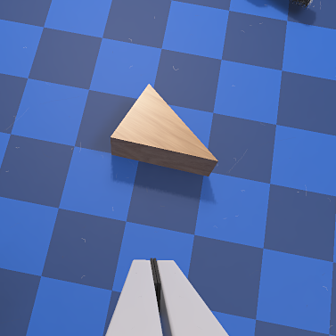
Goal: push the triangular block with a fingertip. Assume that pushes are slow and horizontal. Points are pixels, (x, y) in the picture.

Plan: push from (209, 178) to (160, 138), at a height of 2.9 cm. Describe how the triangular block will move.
It slides, and turns counterclockwise by about 15° (seen from above).
